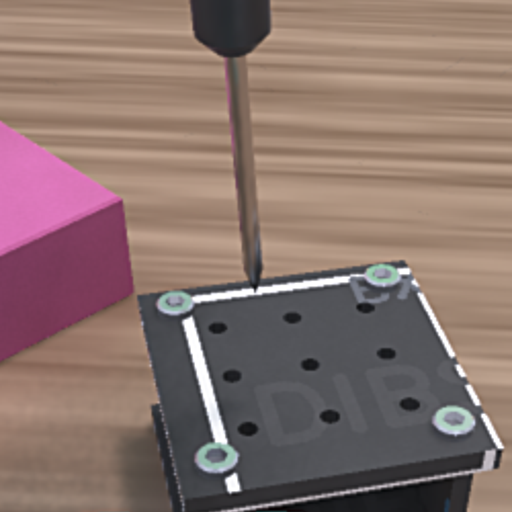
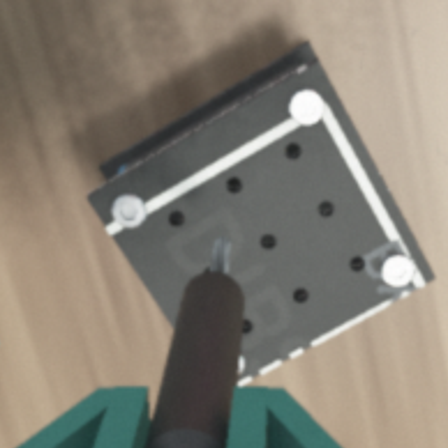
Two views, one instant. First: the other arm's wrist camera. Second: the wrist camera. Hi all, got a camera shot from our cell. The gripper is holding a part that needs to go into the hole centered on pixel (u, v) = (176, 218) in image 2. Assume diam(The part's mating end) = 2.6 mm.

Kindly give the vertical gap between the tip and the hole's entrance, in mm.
17.0

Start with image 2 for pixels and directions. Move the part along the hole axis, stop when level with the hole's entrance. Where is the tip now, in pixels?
(223, 211)

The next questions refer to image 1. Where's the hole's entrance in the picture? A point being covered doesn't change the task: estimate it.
(248, 429)

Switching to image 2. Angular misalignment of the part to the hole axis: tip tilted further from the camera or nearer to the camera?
Further

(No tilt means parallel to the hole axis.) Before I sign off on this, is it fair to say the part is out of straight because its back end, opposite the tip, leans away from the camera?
No

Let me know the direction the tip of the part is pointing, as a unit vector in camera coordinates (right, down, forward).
[-0.02, -0.39, 0.92]

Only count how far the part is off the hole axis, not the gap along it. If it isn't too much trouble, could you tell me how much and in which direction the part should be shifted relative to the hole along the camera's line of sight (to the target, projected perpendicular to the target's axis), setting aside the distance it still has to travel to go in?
2.0 mm away from the camera

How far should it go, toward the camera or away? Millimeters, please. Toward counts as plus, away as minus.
-2.0 mm

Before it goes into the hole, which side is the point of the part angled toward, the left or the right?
It's angled toward the right.

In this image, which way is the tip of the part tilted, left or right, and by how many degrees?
Right, 2 degrees

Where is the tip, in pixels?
(223, 238)

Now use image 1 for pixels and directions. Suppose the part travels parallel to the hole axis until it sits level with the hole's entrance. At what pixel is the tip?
(257, 390)

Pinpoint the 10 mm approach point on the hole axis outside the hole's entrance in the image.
(246, 373)

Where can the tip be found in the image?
(255, 292)

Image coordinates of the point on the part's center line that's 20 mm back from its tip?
(243, 155)

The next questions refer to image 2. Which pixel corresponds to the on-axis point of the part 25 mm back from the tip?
(216, 281)

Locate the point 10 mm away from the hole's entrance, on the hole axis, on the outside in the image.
(174, 234)
